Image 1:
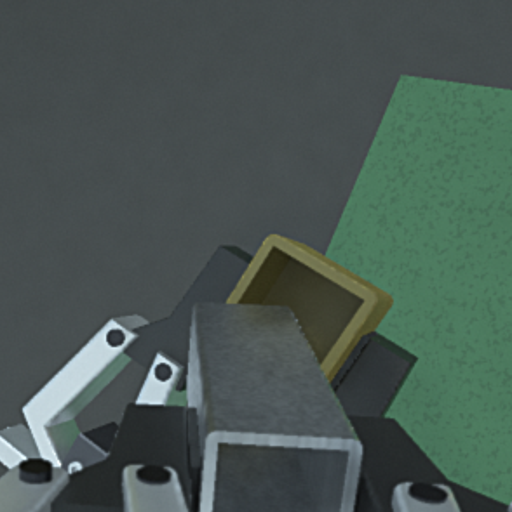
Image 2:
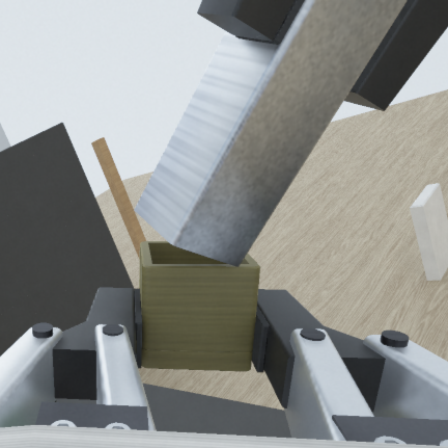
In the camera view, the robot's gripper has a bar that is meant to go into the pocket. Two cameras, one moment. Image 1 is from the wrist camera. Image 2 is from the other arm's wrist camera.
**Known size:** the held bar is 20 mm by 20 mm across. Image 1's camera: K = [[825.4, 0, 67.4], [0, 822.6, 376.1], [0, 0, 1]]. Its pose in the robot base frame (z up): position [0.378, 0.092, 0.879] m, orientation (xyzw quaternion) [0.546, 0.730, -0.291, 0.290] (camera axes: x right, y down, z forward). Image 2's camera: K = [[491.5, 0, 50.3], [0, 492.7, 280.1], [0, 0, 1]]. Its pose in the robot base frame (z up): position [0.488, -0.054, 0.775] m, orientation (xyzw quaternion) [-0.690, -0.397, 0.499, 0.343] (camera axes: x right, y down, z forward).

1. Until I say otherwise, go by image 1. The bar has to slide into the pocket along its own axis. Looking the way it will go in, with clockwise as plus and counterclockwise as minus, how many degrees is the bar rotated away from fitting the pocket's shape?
-26.4°

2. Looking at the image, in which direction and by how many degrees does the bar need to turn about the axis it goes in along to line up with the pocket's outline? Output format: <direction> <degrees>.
clockwise 26.4

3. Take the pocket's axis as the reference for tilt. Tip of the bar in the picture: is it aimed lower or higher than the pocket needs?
higher

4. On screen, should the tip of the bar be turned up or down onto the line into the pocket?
down

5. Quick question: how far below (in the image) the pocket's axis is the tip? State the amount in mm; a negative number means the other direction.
6.9

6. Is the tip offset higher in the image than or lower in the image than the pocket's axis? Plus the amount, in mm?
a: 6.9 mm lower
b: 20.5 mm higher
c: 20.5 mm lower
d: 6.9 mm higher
a
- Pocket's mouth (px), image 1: [288, 317]
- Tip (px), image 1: [238, 350]
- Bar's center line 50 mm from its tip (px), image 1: [264, 454]
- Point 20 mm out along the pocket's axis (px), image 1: [263, 317]
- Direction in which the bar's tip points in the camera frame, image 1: [0.11, -0.34, 0.93]
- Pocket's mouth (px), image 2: [194, 252]
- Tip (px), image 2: [184, 237]
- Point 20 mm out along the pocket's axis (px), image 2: [198, 171]
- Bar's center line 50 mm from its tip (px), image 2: [314, 9]
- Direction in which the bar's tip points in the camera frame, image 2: [-0.40, 0.84, 0.37]
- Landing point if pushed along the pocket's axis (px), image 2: [183, 263]
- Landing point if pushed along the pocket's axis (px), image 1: [246, 349]

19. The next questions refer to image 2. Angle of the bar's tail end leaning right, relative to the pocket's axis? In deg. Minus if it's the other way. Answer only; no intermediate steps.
26.2

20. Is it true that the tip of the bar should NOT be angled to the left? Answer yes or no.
yes
